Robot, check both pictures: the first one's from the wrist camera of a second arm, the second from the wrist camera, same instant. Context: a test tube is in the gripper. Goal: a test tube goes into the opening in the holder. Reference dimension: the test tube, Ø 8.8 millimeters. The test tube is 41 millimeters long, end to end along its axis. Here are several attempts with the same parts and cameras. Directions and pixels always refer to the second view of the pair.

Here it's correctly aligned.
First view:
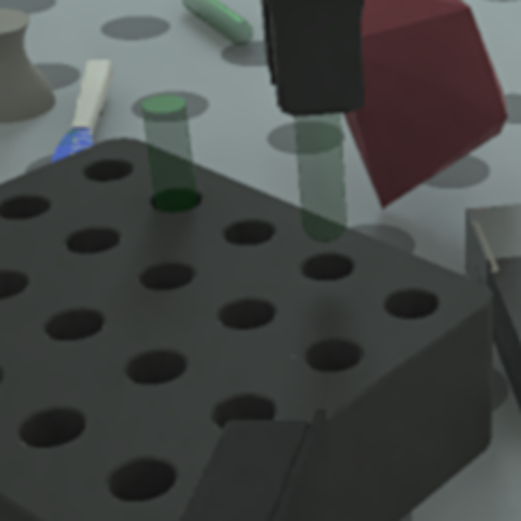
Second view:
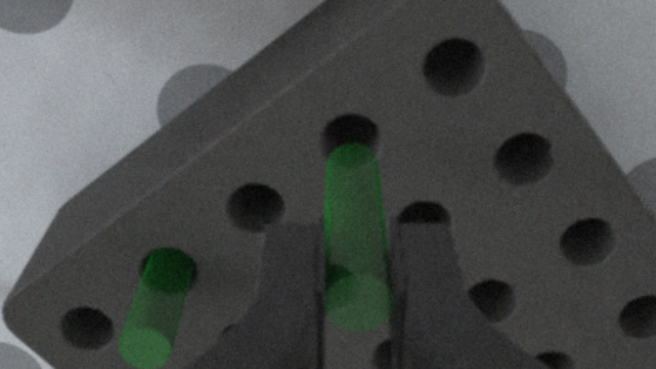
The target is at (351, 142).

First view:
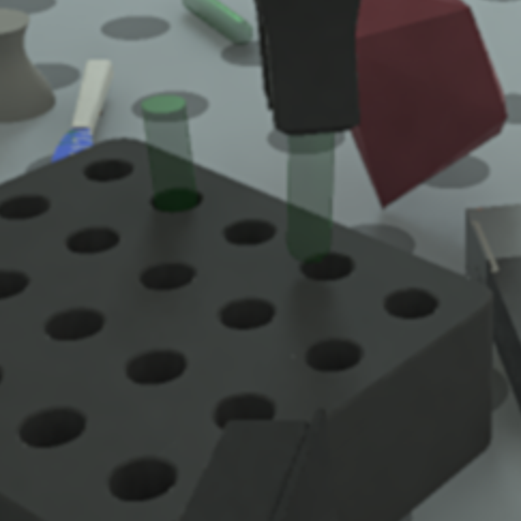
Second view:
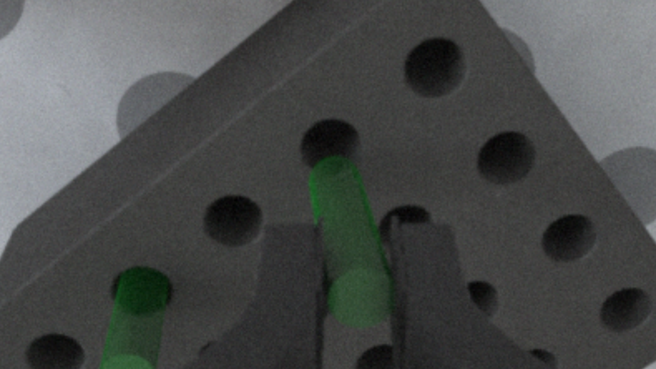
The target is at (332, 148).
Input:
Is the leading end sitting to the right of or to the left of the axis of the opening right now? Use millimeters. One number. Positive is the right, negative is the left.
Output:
-0.7

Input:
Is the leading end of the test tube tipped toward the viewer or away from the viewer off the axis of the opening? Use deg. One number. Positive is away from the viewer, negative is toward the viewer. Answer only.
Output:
5

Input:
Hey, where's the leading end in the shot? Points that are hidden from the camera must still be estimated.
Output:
(332, 172)

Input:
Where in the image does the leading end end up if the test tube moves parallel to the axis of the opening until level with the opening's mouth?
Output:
(331, 167)

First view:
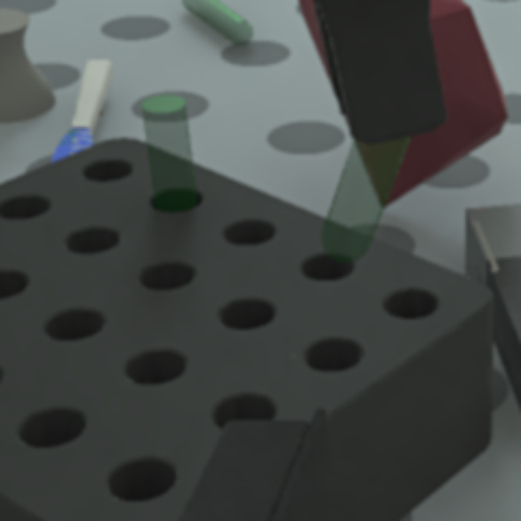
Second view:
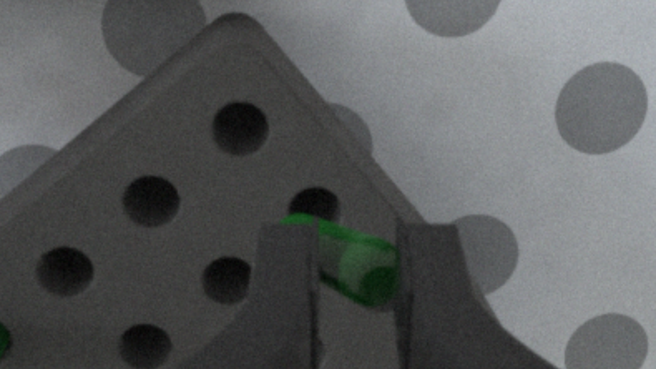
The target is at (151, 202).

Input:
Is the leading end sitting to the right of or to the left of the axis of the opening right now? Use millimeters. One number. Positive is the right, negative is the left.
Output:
25.7

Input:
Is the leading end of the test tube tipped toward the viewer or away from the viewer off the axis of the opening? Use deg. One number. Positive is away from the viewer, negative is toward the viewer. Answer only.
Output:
18

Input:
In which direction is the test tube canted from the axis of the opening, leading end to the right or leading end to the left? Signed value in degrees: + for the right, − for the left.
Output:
-9

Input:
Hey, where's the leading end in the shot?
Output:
(292, 236)

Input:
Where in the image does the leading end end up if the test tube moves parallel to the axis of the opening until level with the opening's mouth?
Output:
(287, 199)

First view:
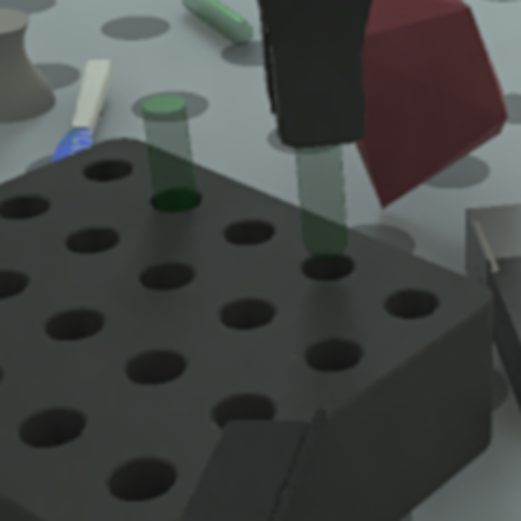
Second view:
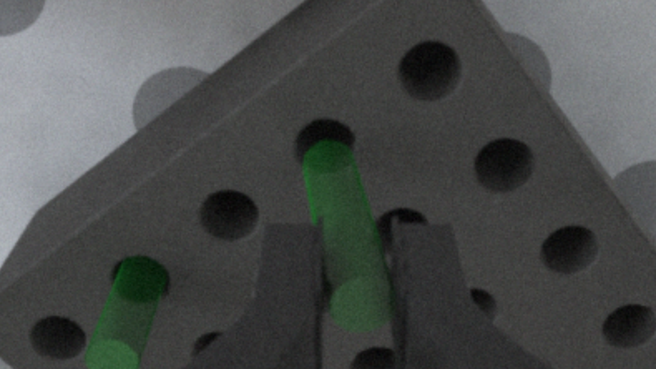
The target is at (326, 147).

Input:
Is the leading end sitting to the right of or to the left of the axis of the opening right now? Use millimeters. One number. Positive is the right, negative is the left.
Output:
0.1

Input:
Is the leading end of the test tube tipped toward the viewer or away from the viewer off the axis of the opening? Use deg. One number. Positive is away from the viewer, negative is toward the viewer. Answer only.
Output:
-1

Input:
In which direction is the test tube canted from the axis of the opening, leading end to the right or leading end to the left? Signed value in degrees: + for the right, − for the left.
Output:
-7

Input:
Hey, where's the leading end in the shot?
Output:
(326, 154)

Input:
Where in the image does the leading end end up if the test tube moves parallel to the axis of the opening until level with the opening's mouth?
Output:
(326, 147)

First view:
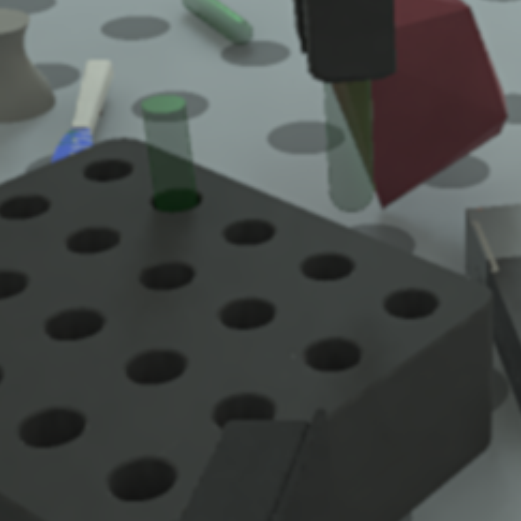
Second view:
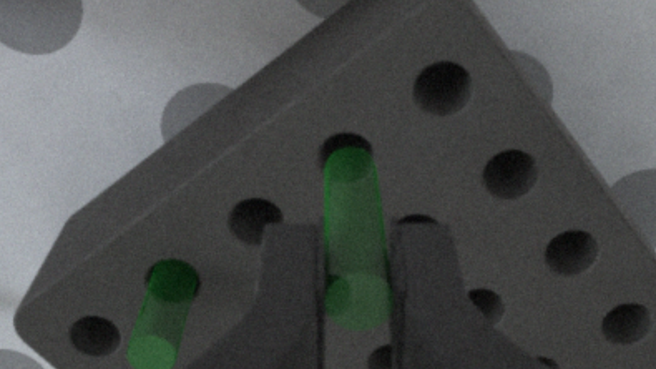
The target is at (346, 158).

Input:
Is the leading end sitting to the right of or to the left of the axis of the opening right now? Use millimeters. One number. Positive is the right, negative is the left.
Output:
0.5

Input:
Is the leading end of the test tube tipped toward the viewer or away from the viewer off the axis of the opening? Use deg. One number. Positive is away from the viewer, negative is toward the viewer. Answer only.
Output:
1

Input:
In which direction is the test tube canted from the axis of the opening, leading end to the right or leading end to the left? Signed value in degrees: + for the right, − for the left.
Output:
0

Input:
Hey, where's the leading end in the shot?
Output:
(349, 162)

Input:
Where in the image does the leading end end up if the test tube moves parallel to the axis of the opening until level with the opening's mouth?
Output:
(348, 131)
